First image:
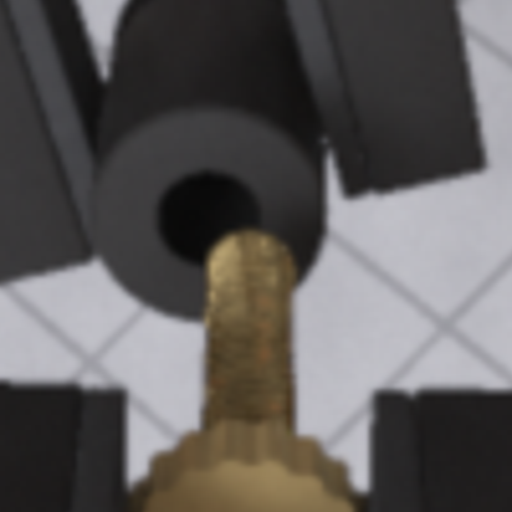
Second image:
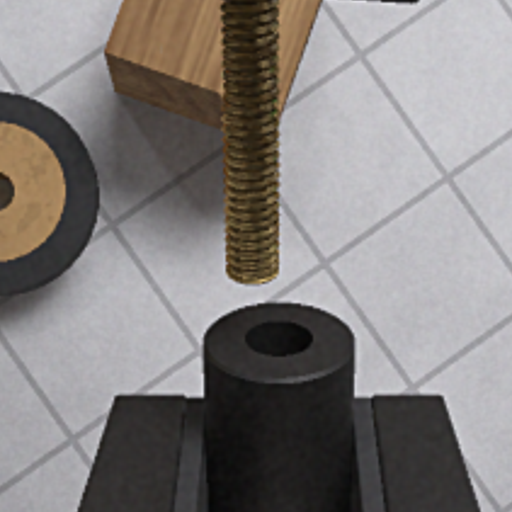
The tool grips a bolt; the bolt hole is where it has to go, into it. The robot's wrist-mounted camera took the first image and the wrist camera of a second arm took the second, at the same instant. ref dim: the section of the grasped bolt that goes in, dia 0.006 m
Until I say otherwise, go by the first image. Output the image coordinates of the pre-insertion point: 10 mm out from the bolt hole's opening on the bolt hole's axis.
(205, 280)
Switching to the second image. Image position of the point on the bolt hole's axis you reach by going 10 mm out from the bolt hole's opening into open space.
(279, 258)
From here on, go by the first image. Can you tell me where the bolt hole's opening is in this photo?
(208, 219)
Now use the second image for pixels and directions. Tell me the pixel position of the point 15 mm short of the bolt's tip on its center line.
(251, 144)
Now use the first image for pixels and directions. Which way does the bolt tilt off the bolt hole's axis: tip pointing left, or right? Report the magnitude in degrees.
0°
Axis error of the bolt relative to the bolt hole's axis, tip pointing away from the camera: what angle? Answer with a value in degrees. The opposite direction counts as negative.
0
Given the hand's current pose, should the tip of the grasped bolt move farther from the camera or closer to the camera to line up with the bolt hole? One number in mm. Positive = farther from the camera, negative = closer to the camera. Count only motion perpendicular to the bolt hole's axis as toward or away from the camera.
-0.2
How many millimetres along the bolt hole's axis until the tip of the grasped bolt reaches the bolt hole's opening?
7.6 mm
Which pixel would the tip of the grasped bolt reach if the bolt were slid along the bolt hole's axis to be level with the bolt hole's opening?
(251, 223)
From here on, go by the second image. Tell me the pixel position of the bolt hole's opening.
(279, 338)
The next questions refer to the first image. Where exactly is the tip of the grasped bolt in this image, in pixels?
(250, 269)
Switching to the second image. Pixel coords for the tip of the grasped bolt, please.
(252, 273)
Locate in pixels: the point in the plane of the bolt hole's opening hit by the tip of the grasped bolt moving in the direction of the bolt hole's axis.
(253, 333)
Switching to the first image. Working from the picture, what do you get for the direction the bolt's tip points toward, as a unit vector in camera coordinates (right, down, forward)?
[-0.01, -0.44, 0.90]
